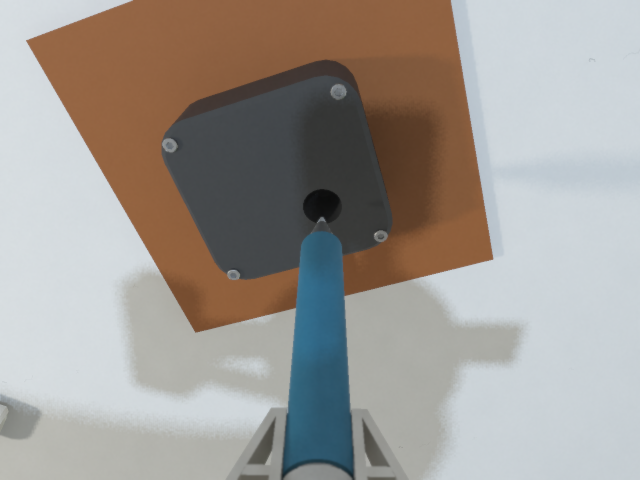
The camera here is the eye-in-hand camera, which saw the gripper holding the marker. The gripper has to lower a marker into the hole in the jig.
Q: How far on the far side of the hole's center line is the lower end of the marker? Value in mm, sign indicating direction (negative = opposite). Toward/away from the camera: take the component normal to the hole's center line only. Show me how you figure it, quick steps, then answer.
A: Leading end at (321, 218), hole at (322, 206)
Gap along the axis ≈ 10.7 mm
Pushed straight in, it lands at (322, 203)
Its miss has a component of 3.7 px to the near side
Scale that way ≈ 2.74 px/mm
Offset = 3.7 / 2.74 = 1.4 mm
So: -1.4

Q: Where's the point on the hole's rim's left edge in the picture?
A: (302, 206)

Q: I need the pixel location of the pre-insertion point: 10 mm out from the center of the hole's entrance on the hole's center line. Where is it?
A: (322, 221)

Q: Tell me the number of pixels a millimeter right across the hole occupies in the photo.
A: 3.0

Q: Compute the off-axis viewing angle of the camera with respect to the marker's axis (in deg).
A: 28 degrees

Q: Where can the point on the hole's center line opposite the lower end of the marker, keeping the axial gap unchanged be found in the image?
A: (322, 222)
